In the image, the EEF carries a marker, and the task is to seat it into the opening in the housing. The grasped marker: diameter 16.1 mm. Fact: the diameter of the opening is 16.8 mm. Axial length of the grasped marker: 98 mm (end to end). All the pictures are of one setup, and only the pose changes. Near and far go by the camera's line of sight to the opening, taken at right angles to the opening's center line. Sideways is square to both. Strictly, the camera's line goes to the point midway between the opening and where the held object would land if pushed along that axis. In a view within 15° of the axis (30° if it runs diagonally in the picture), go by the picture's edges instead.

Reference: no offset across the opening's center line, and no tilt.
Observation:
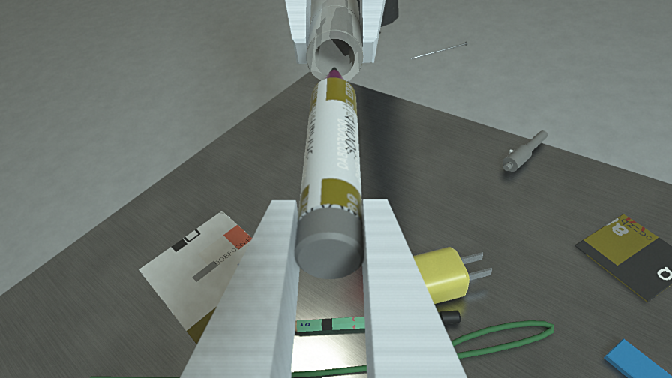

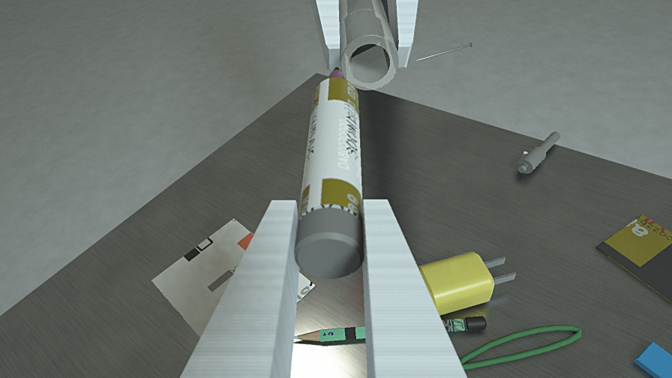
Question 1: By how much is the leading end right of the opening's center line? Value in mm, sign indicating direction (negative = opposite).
-13.2

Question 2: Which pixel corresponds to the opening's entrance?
(369, 64)

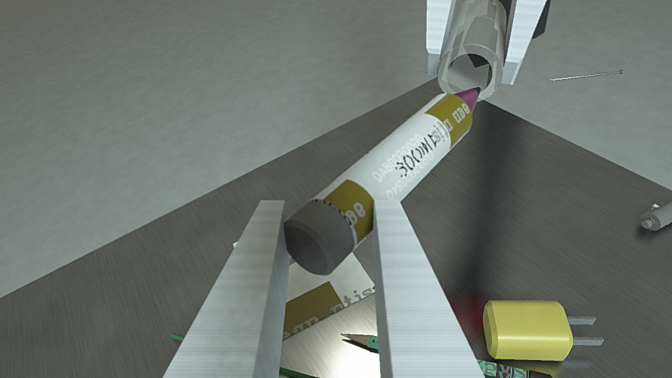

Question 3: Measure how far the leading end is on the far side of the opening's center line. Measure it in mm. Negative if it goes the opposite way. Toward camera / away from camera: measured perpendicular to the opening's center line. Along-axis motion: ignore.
+2.2

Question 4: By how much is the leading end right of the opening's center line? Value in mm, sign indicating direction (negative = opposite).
+4.3

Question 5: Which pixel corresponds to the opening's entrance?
(468, 75)

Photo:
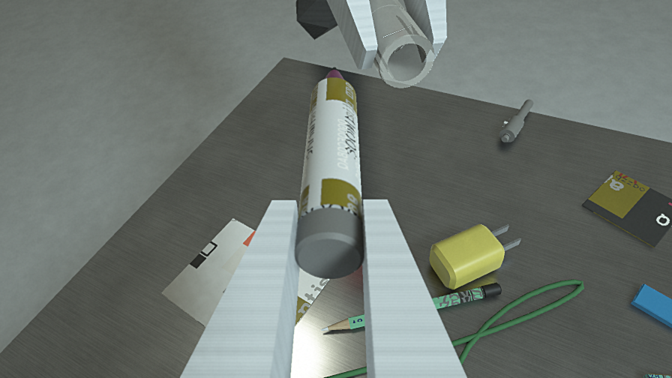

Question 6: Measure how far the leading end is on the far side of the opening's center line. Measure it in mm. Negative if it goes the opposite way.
-14.5

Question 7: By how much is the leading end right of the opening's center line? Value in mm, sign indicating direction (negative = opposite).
-26.7

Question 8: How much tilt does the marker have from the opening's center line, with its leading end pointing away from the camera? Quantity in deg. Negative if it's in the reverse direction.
+9

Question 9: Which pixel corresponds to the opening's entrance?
(406, 62)

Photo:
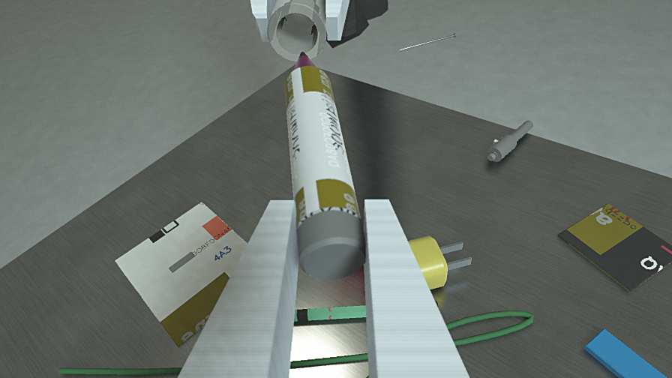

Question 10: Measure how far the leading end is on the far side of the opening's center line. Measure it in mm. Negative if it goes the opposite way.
+2.5

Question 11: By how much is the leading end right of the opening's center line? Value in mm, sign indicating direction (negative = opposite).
+3.6

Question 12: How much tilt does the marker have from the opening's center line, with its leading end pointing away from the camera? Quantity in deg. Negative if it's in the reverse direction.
-3

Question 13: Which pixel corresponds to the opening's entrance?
(296, 34)

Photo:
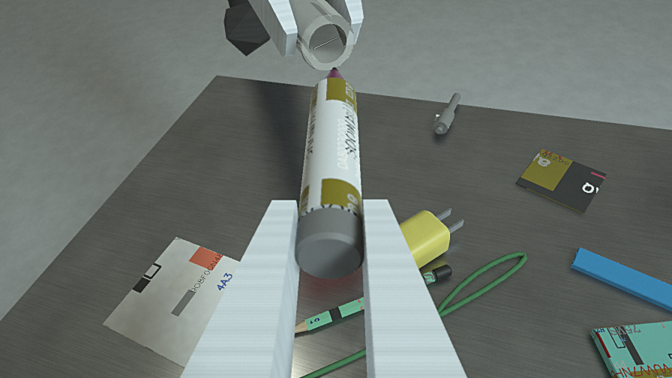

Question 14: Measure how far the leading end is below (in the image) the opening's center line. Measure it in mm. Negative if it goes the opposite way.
+4.2

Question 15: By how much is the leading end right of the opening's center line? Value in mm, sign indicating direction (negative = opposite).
-2.4

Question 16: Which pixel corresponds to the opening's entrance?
(328, 44)

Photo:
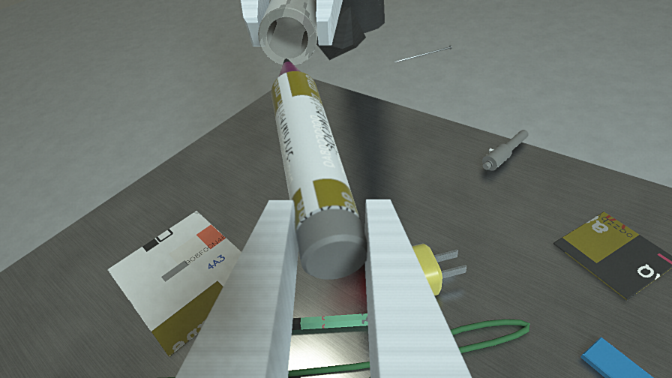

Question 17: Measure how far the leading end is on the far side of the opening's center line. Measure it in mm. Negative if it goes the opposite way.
+4.1

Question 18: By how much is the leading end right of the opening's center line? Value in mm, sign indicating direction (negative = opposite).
+1.8

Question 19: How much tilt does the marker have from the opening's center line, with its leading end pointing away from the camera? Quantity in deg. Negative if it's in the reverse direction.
-1

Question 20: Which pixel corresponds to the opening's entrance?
(287, 38)

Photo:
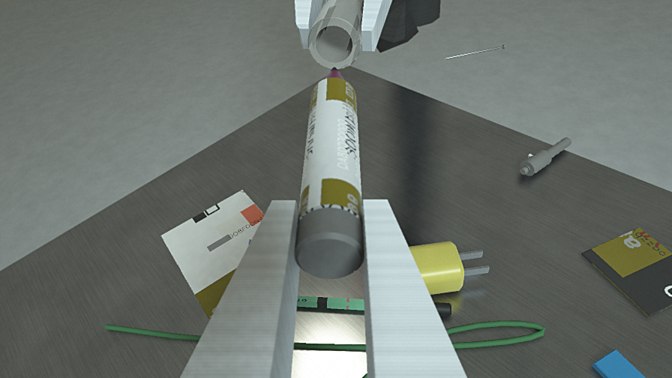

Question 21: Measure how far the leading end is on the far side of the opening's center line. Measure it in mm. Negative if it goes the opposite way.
-1.7

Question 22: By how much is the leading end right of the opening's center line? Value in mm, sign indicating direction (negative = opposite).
+3.6

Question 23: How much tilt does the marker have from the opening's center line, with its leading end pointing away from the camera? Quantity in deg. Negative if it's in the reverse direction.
+3

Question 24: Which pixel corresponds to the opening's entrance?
(333, 44)
